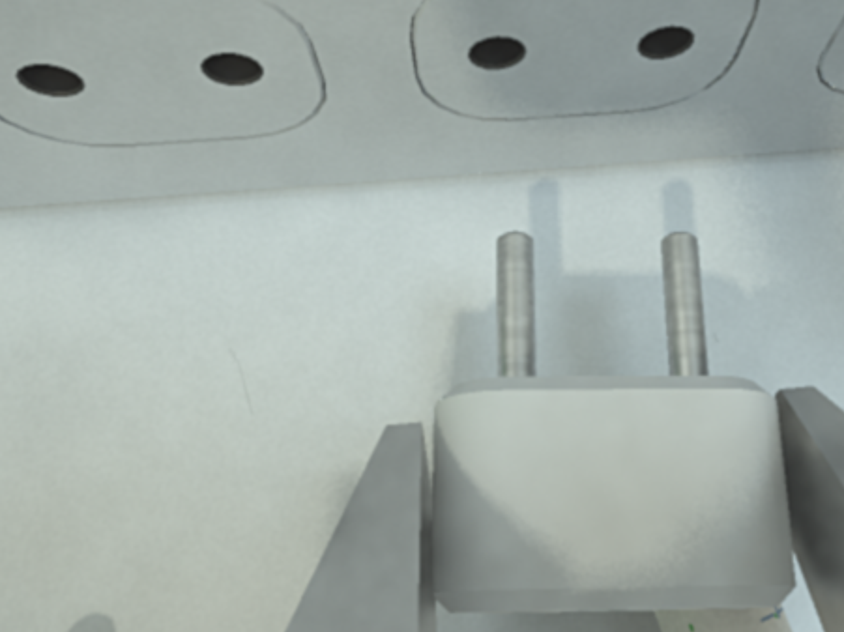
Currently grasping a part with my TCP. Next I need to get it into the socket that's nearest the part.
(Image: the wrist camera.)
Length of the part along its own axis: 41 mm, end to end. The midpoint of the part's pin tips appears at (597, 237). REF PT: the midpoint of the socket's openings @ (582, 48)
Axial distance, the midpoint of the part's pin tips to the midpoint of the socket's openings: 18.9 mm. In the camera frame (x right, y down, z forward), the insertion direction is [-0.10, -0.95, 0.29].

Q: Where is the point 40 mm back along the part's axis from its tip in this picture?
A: (612, 599)
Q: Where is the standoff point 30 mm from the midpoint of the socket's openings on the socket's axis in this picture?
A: (616, 302)
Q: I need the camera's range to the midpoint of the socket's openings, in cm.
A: 10.5 cm
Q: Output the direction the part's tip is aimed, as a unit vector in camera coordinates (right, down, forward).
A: [-0.02, -0.95, 0.32]
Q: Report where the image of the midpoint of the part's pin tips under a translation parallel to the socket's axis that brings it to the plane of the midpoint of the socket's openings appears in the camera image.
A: (578, 93)
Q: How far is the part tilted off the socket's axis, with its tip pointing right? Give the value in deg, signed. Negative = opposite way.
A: +5
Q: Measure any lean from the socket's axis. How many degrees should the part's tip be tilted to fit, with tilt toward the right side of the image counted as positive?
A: -5°
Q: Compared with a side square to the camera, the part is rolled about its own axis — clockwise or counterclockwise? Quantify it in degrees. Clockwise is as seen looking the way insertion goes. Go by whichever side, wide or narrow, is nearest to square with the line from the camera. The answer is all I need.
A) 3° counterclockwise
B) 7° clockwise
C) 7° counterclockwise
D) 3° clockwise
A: B
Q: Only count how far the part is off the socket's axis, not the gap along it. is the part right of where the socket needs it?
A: no
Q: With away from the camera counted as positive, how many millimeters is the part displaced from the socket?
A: 10 mm
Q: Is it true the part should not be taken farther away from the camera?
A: Yes
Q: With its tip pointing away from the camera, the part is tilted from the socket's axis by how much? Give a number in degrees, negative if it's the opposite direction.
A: +2
